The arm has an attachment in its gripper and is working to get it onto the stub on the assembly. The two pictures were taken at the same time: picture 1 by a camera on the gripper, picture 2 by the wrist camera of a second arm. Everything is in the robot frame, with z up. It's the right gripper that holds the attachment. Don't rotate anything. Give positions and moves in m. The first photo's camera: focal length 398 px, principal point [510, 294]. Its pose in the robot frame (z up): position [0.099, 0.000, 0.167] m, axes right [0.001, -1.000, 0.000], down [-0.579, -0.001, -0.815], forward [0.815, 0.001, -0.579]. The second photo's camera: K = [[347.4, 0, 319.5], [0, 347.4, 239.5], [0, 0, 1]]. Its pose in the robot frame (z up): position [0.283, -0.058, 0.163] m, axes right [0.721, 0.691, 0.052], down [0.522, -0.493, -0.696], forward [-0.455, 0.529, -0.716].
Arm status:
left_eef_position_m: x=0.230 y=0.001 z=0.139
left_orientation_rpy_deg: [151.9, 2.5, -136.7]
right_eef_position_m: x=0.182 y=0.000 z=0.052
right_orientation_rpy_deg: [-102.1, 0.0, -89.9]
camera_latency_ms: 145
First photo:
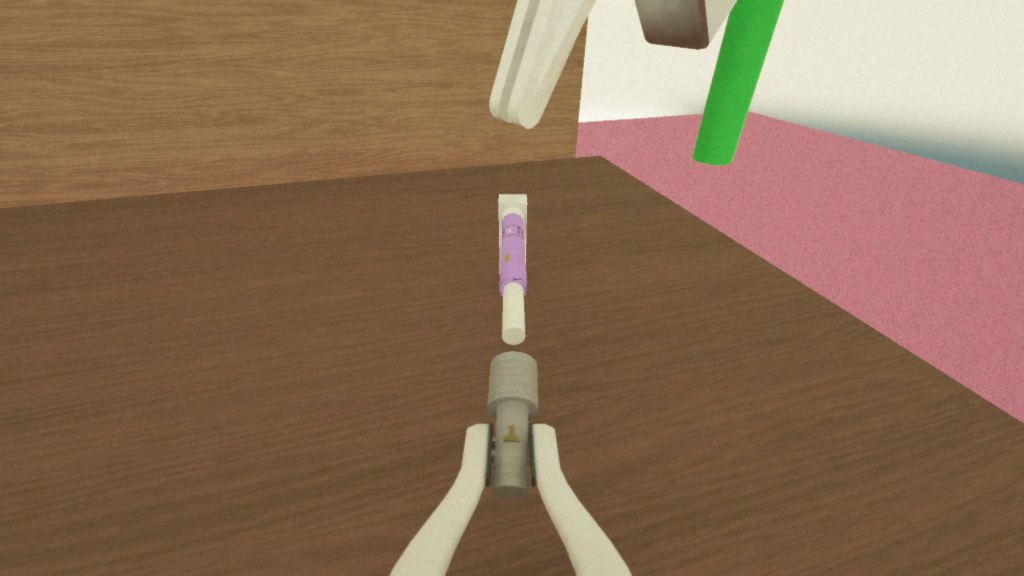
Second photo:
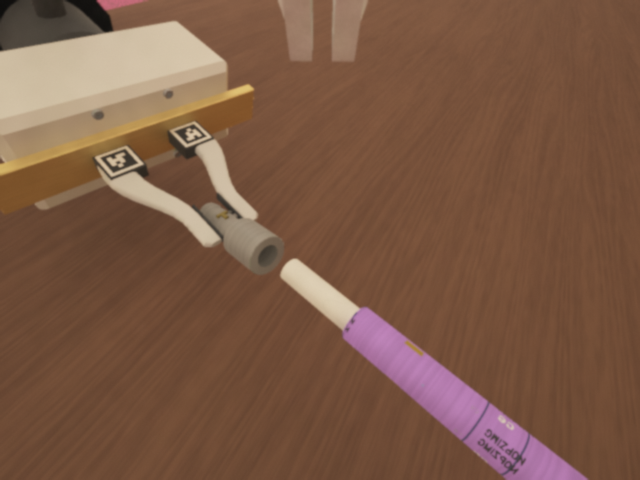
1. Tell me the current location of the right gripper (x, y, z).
x=0.182 y=0.000 z=0.052
